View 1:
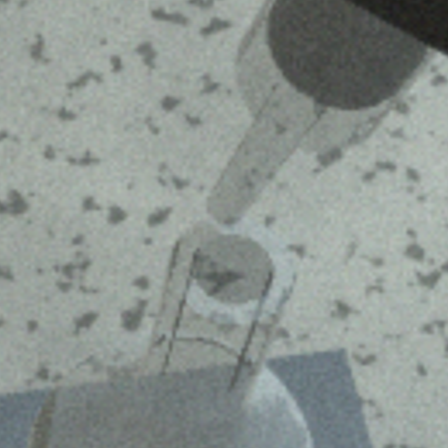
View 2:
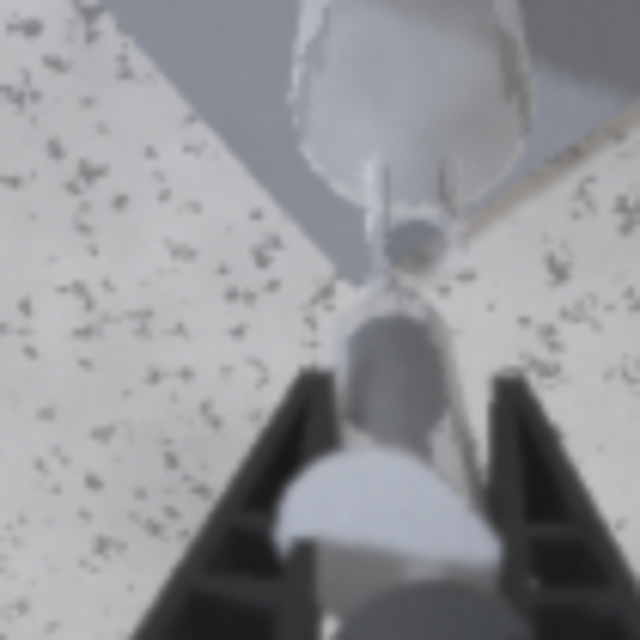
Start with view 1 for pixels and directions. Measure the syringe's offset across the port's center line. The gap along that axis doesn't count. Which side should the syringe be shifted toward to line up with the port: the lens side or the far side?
the lens side

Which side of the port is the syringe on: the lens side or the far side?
the far side

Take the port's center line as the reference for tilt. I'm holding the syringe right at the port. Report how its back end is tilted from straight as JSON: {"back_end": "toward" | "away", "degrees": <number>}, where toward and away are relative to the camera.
{"back_end": "toward", "degrees": 4}

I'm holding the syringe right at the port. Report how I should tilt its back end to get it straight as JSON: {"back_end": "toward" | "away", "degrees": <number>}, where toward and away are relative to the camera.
{"back_end": "away", "degrees": 4}

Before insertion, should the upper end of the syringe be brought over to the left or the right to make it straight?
left

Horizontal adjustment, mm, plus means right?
2.5 mm

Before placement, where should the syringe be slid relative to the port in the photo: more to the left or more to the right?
It should be slid more to the right.
